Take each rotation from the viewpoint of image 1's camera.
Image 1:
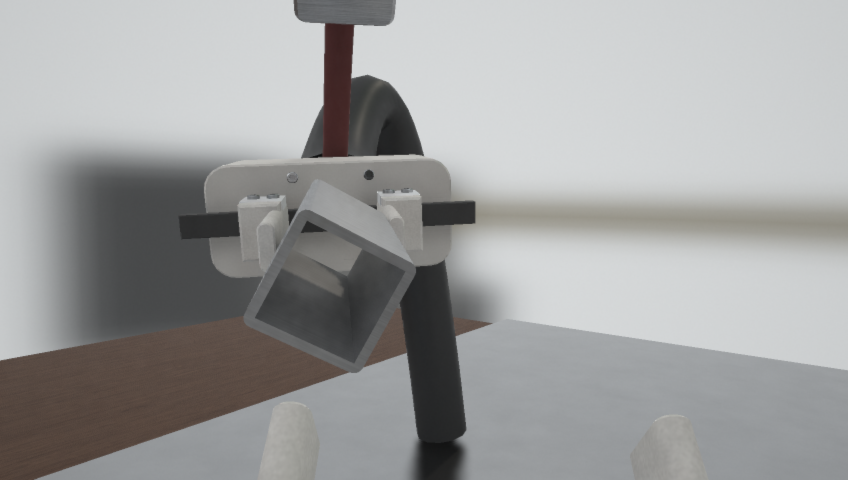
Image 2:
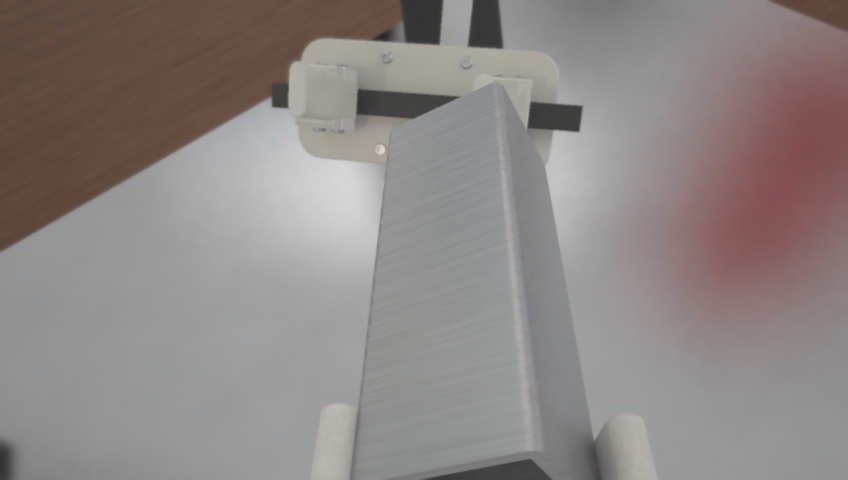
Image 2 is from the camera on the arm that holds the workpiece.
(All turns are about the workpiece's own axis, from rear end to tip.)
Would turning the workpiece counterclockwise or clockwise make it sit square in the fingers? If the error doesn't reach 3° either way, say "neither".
counterclockwise

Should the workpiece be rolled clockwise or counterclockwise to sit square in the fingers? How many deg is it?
31° counterclockwise
